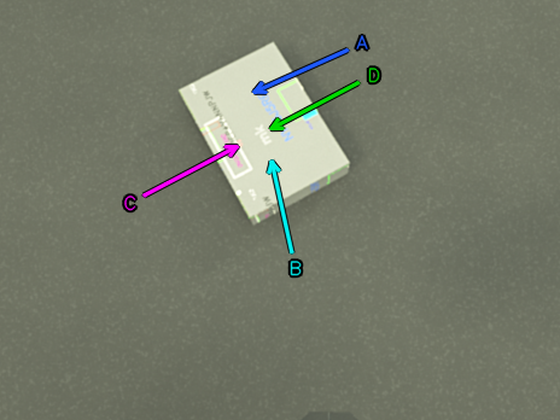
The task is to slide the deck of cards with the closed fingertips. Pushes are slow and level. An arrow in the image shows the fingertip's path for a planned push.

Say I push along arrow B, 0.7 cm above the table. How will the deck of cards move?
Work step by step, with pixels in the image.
The push goes from (291, 252) to (271, 161).
In the image, it goes mostly up.
The center of mass is at (263, 131).
The push's line passes through the center of mass.
Pushing up, through the center of mass, slides it with almost no turn.
Answer: It slides along with almost no turn.
